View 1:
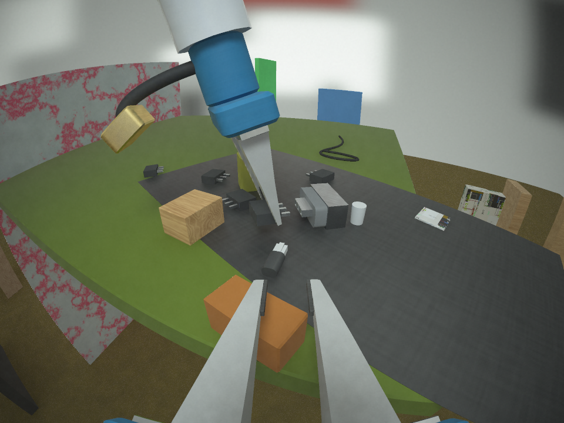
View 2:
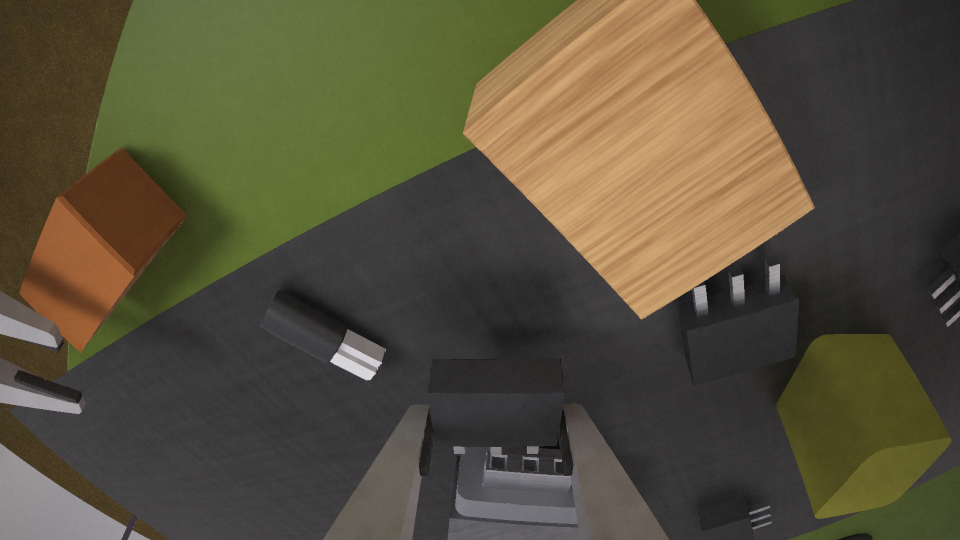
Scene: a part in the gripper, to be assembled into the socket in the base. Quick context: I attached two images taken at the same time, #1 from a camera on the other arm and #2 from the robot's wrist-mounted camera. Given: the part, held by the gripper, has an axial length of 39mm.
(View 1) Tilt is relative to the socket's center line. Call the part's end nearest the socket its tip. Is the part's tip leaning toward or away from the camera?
It's leaning away from the camera.
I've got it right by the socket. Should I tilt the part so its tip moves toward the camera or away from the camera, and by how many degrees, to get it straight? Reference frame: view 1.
Tip toward the camera, 6.4°
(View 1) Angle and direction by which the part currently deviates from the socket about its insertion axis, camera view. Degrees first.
2.7° counterclockwise
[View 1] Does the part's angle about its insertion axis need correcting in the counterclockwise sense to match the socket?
No.
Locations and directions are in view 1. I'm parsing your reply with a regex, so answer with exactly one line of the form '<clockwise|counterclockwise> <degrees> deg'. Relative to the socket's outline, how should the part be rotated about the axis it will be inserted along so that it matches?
clockwise 2.7 deg
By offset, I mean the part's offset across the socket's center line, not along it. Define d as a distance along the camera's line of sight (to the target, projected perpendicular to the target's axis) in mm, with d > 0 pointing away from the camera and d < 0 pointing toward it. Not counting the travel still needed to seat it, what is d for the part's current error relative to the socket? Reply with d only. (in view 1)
-16.3
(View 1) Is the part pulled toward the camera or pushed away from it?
pulled
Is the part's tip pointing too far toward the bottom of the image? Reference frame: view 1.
No
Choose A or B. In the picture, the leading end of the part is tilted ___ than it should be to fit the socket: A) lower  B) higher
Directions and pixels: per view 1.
B
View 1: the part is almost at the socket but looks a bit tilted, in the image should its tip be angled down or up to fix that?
its tip should be angled down.
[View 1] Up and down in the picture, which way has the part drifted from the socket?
Down
